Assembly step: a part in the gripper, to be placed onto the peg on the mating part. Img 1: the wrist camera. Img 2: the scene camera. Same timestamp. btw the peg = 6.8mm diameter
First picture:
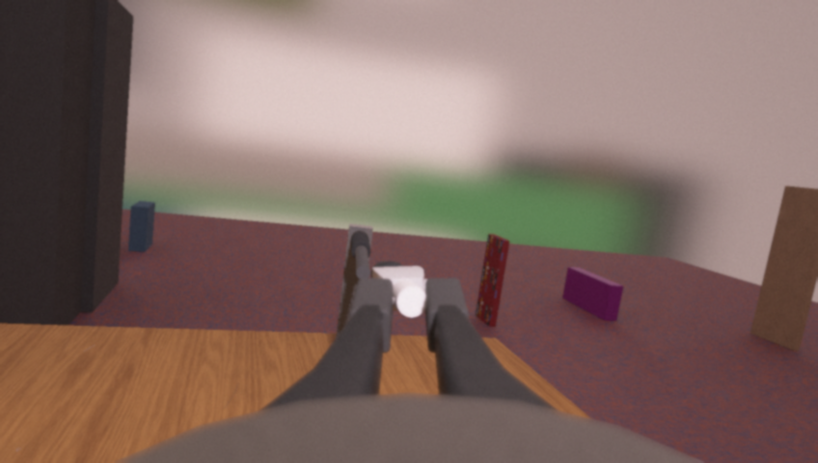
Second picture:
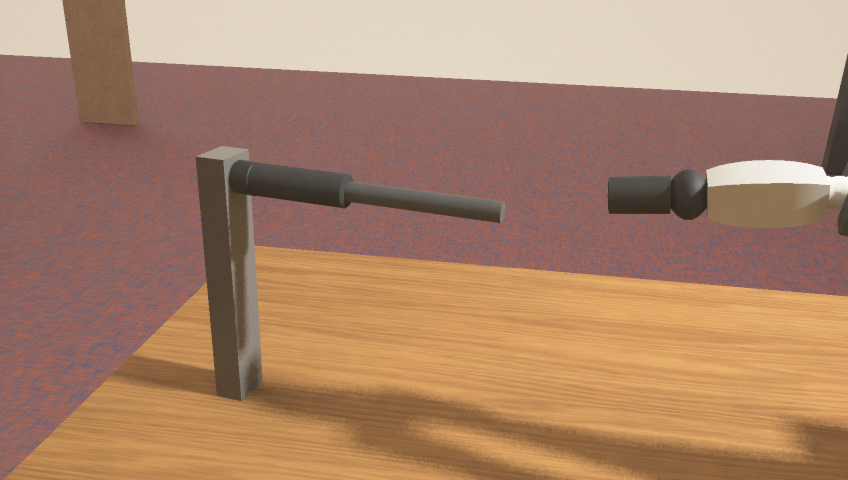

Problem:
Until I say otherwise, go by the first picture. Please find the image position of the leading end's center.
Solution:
(383, 274)

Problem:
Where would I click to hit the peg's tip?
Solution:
(363, 272)

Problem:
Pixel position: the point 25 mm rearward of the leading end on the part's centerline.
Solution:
(391, 281)

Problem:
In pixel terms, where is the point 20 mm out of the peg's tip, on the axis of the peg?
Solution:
(364, 283)

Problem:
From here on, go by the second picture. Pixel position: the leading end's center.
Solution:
(609, 195)

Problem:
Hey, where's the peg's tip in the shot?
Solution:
(502, 212)

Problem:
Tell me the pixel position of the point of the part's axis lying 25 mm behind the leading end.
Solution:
(697, 194)

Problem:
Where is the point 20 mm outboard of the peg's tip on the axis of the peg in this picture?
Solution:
(567, 221)

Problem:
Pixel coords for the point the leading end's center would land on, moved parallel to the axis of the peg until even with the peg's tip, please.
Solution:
(509, 183)

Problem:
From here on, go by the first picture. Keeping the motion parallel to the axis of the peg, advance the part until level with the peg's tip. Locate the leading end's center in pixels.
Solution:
(379, 259)

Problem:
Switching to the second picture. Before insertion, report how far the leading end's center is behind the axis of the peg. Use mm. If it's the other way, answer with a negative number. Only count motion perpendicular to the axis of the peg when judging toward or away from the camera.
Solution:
+4

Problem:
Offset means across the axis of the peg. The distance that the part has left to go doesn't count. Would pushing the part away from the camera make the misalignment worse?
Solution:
Yes

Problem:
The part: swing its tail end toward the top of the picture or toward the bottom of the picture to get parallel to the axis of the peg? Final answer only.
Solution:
down

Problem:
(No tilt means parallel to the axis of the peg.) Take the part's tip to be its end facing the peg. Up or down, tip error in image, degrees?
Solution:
Down 7.9°
